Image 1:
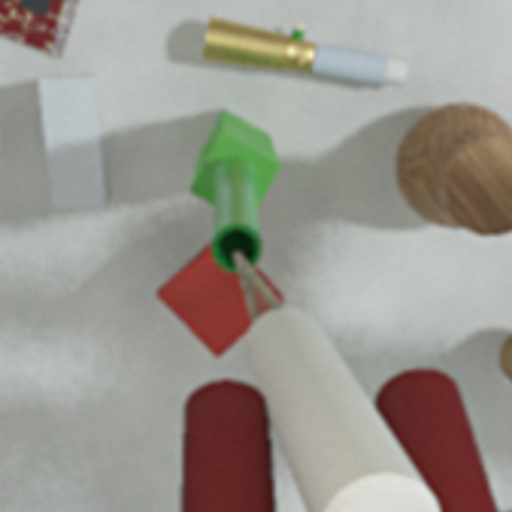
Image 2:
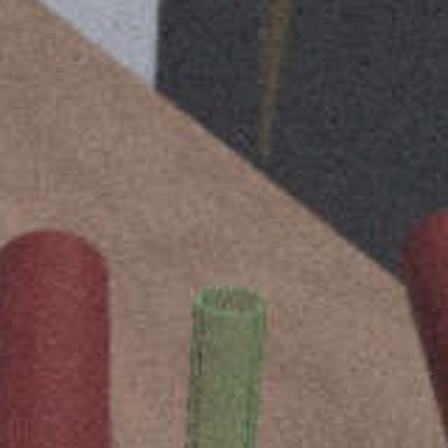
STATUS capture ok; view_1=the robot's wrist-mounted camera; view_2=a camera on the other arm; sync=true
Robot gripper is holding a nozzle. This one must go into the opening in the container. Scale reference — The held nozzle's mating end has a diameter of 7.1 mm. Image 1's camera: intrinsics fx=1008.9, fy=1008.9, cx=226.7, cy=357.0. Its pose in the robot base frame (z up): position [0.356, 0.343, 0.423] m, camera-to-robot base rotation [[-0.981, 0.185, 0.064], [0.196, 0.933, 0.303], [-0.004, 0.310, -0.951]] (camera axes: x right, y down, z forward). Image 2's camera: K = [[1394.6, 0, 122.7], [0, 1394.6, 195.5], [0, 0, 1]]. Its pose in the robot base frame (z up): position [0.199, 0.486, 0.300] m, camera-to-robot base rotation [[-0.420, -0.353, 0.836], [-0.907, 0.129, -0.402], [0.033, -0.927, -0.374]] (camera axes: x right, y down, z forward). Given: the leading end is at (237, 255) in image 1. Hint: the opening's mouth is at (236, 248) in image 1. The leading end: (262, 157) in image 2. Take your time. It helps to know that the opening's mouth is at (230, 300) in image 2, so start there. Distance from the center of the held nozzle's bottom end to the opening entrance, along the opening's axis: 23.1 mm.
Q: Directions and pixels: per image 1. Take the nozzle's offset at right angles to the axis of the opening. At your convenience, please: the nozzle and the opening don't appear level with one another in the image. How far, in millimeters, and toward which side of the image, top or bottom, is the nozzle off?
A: Toward the top, 3 mm

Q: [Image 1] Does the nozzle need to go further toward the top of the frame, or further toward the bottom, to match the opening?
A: Further toward the bottom

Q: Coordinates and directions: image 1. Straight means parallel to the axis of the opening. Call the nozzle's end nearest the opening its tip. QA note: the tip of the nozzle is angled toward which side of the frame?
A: Left

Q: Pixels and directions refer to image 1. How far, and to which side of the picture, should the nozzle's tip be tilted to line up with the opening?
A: 7° to the right

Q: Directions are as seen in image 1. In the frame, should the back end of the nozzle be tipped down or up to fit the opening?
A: up

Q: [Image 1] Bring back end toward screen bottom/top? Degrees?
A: Toward screen top, 2°

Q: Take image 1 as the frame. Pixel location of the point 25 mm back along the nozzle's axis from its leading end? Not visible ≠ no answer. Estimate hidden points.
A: (255, 291)

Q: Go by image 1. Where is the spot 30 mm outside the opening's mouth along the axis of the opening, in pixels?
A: (237, 281)

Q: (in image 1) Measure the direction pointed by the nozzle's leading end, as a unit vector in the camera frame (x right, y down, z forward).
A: [-0.12, -0.34, 0.93]

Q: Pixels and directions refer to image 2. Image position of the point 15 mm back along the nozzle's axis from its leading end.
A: (270, 63)

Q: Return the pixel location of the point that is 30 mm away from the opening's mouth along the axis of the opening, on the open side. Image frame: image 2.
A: (243, 113)

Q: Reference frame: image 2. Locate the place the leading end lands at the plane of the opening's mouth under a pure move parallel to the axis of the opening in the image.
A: (251, 298)

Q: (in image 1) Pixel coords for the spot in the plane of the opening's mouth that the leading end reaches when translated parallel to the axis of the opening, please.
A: (236, 233)

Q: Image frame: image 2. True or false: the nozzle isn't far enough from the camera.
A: False

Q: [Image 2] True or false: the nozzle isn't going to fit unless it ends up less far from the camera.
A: True
